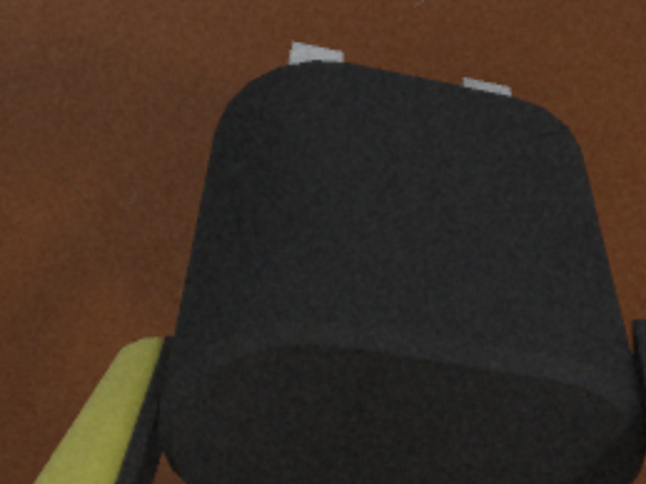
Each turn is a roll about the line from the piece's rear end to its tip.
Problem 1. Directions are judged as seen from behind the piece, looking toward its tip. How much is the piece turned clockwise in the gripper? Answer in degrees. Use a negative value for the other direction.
+19
